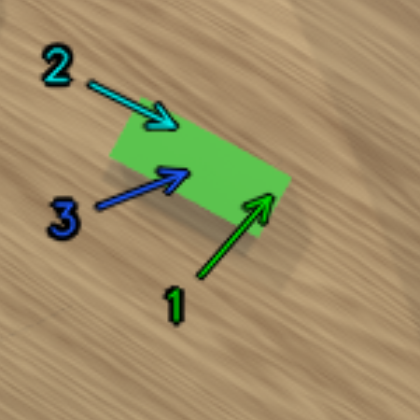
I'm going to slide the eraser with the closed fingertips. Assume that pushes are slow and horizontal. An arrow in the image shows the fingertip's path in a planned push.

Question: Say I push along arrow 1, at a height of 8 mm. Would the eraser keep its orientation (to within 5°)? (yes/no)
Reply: no
